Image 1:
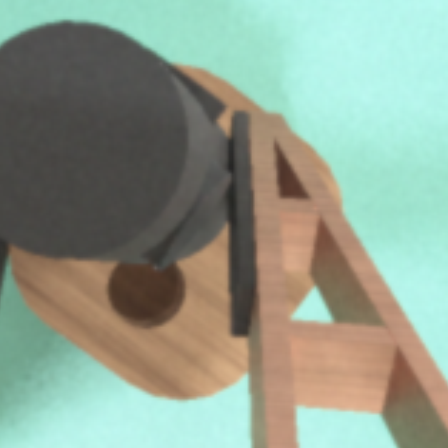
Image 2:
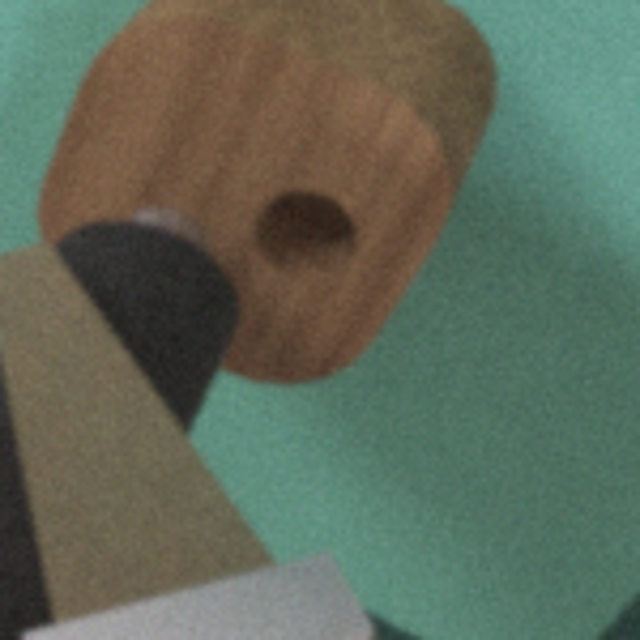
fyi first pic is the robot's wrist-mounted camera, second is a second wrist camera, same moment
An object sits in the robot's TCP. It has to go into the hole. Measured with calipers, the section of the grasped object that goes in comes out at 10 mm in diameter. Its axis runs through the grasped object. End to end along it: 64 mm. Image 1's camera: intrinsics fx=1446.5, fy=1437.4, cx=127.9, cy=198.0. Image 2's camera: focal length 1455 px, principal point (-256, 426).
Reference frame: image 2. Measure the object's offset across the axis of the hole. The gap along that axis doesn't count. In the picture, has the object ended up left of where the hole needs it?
Yes

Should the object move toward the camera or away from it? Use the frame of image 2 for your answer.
toward

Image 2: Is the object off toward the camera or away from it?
away

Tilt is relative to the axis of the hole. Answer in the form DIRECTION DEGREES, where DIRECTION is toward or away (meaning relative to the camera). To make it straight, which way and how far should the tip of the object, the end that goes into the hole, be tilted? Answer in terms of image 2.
away 14
